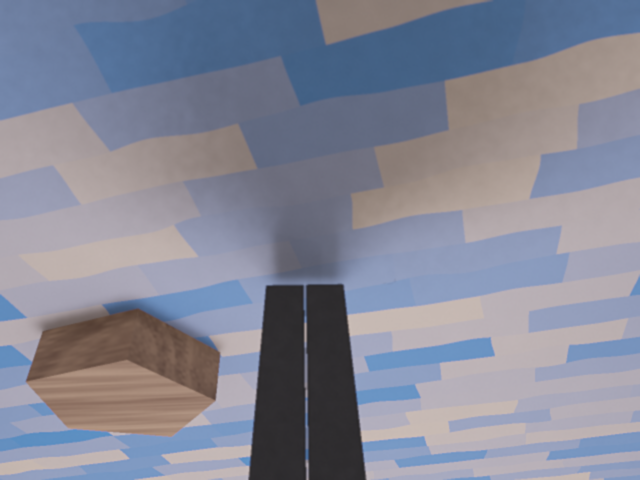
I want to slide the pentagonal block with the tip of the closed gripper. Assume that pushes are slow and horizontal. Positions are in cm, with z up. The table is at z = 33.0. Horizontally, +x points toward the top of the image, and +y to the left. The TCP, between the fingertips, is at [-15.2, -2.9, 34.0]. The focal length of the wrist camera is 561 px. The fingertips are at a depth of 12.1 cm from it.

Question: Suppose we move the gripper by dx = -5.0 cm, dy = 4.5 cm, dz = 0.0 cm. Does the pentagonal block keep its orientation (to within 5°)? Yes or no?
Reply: No

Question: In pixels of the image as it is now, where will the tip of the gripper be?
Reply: [148, 409]

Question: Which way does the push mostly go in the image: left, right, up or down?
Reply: left

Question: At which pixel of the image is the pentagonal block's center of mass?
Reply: [128, 379]

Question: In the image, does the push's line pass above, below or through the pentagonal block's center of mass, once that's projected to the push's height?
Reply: Below it
